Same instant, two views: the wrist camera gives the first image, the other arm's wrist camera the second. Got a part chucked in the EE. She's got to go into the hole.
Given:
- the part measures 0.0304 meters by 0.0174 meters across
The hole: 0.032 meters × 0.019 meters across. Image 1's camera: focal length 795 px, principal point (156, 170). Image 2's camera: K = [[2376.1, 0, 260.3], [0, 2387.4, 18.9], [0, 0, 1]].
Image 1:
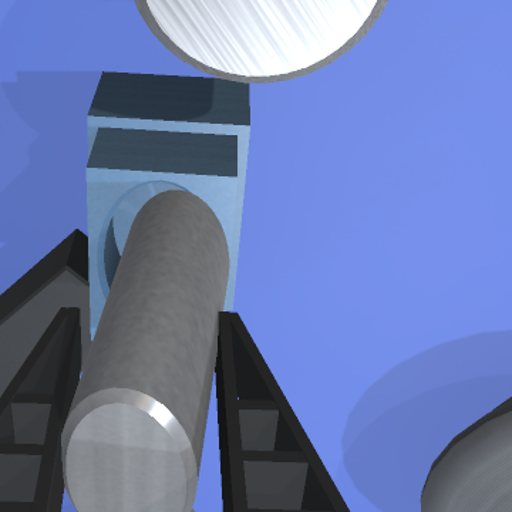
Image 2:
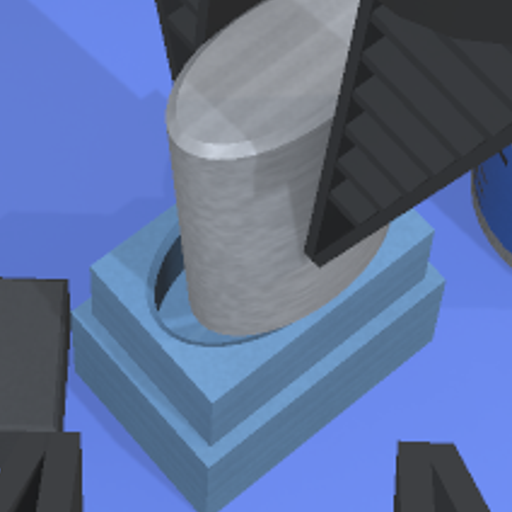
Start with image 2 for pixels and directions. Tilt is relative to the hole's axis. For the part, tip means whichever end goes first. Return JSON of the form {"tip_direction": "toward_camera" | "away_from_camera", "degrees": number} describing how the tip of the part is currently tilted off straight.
{"tip_direction": "toward_camera", "degrees": 2}
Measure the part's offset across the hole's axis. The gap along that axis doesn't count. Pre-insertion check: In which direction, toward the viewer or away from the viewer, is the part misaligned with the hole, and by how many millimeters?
Toward the viewer, 1.0 mm
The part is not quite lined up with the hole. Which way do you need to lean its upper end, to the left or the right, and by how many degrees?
To the right, 4°
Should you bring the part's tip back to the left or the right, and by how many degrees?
The left, 4°
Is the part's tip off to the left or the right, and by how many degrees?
The right, 4°
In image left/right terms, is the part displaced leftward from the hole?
No
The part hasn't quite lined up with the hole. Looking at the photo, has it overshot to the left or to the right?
It has overshot to the right.
